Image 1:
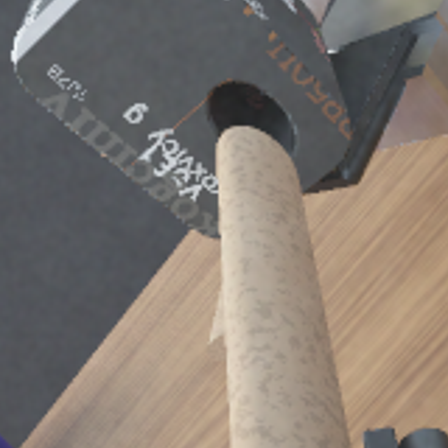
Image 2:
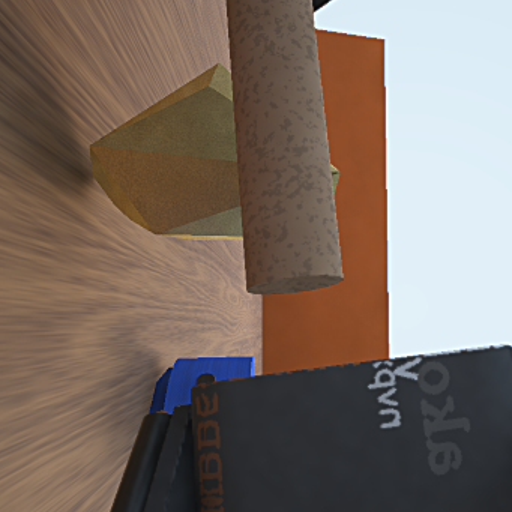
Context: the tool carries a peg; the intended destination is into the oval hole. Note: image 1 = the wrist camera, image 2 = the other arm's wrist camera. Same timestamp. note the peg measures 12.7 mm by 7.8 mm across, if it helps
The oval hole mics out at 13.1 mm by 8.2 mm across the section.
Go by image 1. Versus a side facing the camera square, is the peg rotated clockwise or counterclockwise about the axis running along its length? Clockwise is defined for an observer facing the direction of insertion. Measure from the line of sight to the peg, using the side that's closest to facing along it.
counterclockwise

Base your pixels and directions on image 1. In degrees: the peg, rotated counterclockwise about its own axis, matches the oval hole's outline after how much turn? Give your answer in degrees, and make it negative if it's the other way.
11

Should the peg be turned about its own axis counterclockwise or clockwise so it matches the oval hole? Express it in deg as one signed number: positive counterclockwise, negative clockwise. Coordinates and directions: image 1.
11

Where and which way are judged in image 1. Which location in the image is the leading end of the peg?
[259, 172]

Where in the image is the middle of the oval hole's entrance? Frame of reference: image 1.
[253, 125]

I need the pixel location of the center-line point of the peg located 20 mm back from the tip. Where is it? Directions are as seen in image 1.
[272, 276]

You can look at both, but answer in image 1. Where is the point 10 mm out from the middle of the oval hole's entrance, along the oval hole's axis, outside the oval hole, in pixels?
[258, 164]

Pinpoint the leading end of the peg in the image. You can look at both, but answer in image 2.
[295, 285]

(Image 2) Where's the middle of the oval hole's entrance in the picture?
[303, 375]

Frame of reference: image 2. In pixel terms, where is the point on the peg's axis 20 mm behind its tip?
[282, 146]

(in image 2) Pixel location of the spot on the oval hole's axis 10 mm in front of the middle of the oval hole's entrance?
[296, 297]

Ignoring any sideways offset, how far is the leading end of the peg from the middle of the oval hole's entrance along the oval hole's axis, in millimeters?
12 mm

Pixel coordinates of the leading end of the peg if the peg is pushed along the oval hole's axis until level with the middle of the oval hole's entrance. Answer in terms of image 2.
[303, 375]

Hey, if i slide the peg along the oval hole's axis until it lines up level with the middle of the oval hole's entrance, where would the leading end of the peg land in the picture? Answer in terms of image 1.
[253, 125]
